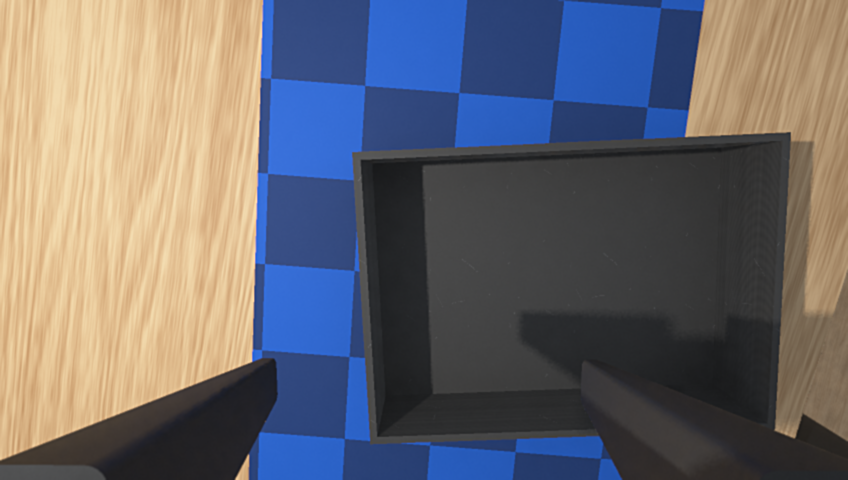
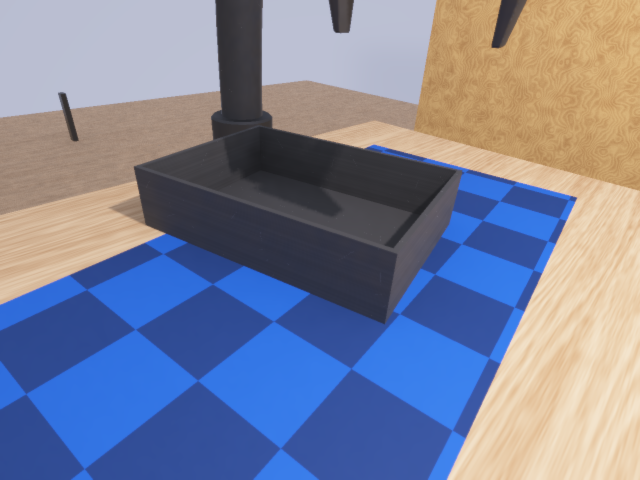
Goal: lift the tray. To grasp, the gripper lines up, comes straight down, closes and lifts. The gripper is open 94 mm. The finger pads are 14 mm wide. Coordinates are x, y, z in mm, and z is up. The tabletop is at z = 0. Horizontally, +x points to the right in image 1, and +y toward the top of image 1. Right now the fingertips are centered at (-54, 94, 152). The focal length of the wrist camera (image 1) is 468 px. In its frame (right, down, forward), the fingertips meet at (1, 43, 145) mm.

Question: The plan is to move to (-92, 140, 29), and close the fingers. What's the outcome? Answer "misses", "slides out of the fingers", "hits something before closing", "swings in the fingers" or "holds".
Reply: holds

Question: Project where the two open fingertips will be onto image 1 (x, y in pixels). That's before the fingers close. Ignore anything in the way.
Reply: (276, 207) and (444, 207)

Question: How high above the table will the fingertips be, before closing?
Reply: 29 mm

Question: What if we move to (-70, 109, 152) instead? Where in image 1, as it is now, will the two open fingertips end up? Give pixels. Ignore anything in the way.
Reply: (220, 330) and (528, 331)

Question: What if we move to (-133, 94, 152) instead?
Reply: (21, 378) and (323, 379)

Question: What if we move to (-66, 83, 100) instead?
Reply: (289, 351) and (511, 352)

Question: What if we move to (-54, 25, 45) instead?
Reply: (344, 415) and (513, 416)

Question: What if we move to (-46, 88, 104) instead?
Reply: (333, 342) and (561, 343)

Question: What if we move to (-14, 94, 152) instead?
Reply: (403, 379) and (709, 381)
